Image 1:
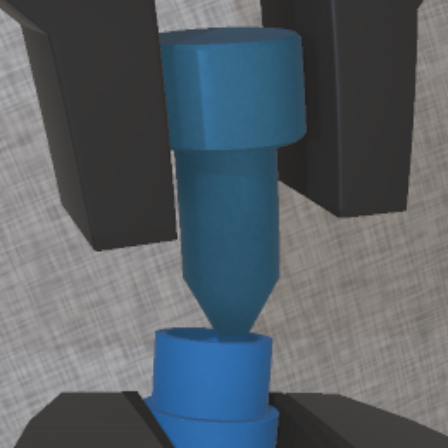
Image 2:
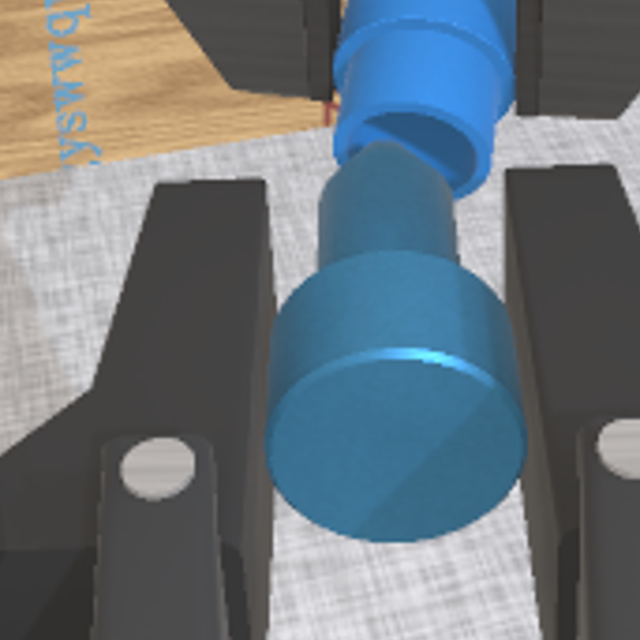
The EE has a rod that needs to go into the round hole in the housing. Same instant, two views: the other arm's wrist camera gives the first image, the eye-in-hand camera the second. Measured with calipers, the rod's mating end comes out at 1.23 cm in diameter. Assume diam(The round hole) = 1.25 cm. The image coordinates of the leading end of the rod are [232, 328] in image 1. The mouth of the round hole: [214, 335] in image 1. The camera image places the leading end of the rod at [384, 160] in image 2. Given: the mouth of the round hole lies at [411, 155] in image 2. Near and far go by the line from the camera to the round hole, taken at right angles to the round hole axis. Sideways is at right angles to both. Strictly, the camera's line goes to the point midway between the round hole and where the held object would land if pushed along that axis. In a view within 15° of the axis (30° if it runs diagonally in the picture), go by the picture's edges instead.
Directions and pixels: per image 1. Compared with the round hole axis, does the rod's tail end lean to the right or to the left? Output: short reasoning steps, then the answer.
Tip at [232, 328]
30 mm back along its center line: [221, 92]
If it were straight, that would be at [237, 91]
The difference has a component of 16.8 px to the left
At about 8.21 px/mm, that's 16.8 / 8.21 = 2.0 mm
Its tail end leans asin(2.0 / 30) = 4° that way, so its tip points to the right
Answer: left
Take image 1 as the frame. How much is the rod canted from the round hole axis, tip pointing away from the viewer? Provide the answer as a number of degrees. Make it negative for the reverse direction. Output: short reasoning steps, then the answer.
If it were straight, the rod would be seen about 84° from end-on
It's seen about 65° from end-on
Its tail end leans 84 - 65 = 19° toward the viewer, so its tip points away from the viewer
Answer: 19
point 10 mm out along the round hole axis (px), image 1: [217, 255]
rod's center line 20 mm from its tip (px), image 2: [390, 302]
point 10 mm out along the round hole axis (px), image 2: [397, 242]
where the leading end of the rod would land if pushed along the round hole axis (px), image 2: [385, 153]
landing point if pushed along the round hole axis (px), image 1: [232, 335]
